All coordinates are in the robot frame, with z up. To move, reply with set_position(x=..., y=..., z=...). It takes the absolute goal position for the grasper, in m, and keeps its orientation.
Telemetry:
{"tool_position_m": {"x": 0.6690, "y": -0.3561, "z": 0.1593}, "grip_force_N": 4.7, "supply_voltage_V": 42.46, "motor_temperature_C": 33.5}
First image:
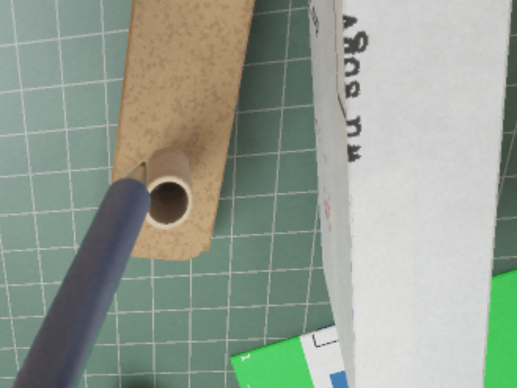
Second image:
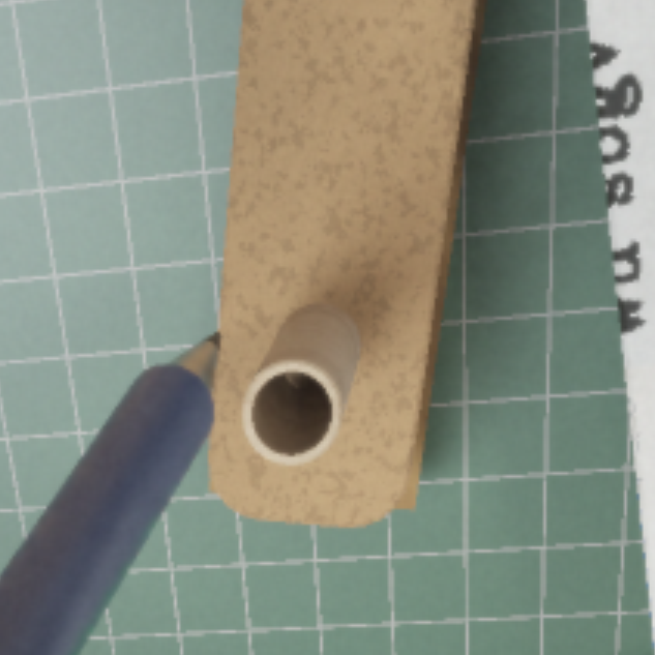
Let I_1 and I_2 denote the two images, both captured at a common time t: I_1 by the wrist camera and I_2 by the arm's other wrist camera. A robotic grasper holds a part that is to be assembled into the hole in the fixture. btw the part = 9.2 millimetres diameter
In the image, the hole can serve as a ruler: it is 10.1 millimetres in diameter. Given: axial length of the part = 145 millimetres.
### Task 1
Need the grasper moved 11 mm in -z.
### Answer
set_position(x=0.6690, y=-0.3561, z=0.1483)
